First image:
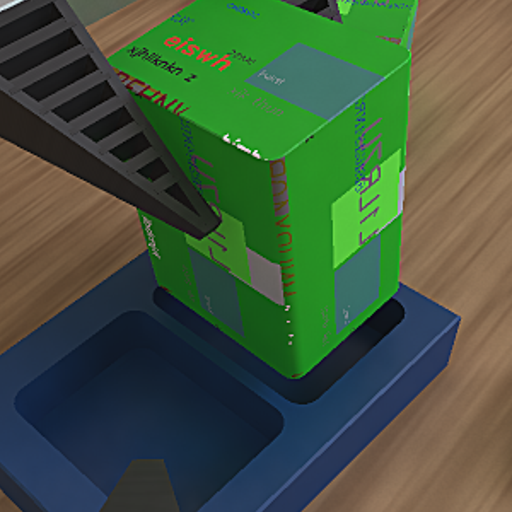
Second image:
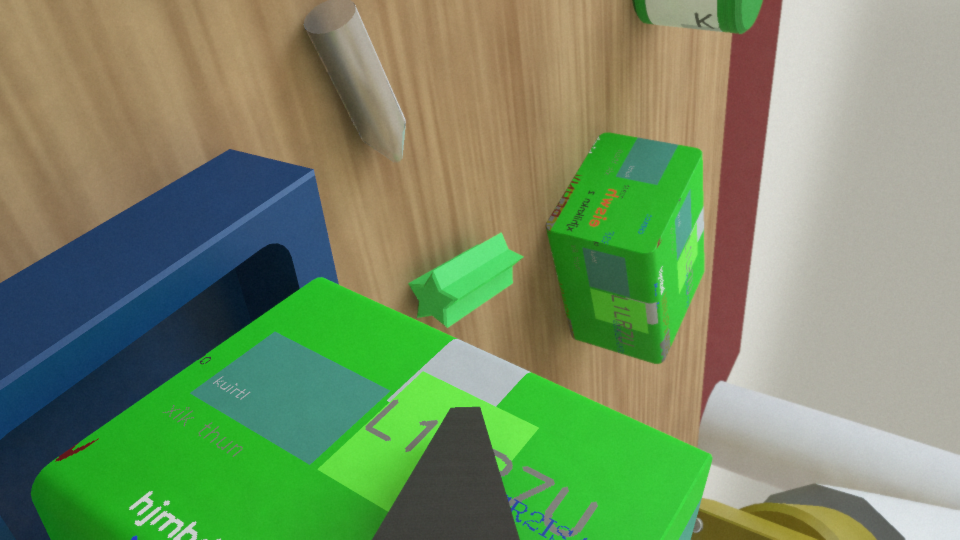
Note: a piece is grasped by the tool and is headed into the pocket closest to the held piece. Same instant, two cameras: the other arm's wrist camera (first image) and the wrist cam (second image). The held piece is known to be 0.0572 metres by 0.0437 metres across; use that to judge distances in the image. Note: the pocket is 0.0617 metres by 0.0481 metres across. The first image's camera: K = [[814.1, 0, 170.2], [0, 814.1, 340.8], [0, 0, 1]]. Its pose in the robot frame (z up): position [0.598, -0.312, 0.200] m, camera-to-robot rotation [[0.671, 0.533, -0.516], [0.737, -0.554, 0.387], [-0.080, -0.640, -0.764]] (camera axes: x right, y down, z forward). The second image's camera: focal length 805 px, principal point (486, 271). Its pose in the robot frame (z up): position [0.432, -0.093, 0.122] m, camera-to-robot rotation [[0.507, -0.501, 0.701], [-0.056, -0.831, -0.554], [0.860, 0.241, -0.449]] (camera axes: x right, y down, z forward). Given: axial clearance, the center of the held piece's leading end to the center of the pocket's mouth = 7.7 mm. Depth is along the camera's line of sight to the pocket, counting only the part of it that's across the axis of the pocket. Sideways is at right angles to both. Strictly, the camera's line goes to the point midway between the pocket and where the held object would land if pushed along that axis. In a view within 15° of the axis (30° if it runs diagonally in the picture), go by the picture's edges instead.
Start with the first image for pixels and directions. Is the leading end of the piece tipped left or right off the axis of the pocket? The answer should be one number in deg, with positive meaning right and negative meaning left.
5
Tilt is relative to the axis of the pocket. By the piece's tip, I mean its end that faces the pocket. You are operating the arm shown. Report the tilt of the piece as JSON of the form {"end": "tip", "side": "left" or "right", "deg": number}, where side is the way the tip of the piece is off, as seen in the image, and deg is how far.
{"end": "tip", "side": "right", "deg": 5}
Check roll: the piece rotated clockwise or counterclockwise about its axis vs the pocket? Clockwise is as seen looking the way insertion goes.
clockwise
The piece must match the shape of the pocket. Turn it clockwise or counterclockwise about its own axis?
counterclockwise
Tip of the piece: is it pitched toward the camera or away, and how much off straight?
Away, 2°
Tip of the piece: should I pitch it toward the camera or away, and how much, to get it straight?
Toward, 2°
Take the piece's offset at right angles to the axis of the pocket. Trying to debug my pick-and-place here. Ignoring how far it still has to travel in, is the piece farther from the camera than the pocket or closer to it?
Farther
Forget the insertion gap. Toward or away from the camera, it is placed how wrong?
Too far away from the camera
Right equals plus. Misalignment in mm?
-0.8 mm
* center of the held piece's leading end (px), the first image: (273, 283)
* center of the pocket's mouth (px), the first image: (275, 303)
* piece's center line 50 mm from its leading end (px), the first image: (256, 142)
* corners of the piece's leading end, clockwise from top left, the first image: (151, 281), (255, 200), (404, 286), (294, 384)
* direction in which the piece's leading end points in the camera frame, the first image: [0.18, 0.62, 0.77]
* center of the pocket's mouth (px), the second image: (195, 434)
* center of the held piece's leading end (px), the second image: (222, 454)
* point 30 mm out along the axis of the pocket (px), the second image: (328, 498)
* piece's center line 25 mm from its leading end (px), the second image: (333, 524)
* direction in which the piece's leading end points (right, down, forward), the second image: [-0.83, -0.34, 0.44]
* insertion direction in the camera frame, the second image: [-0.86, -0.24, 0.45]
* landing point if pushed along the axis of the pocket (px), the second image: (190, 439)
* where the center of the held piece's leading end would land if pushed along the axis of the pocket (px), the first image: (272, 301)
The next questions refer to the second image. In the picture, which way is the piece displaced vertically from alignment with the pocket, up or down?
Down
